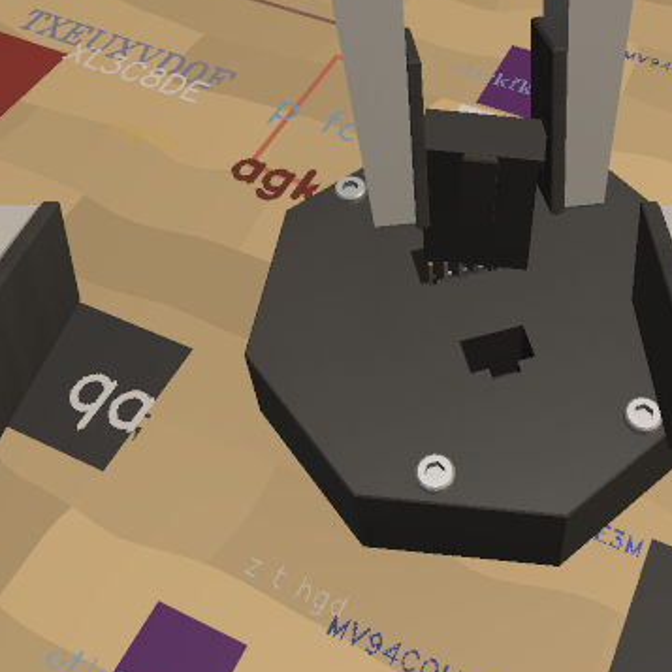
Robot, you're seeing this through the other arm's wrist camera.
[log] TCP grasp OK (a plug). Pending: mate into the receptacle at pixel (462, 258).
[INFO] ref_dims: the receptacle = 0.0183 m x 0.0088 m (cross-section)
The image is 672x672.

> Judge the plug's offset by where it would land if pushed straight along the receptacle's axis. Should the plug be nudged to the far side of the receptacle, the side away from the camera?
Yes
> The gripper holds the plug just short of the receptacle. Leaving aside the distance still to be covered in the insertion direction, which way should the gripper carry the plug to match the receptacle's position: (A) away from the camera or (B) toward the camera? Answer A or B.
A
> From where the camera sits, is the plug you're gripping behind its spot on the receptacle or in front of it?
In front
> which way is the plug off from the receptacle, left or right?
right
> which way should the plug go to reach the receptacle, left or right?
left
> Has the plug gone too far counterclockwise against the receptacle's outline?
No
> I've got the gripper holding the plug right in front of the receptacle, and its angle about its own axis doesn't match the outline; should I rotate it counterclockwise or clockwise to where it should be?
Rotate it 23.4° counterclockwise.
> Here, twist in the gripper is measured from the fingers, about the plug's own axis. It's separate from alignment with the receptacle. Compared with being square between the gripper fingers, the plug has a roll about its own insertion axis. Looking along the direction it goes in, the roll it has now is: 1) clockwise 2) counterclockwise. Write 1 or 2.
1
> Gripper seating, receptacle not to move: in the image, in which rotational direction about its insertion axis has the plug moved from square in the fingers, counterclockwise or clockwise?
Clockwise
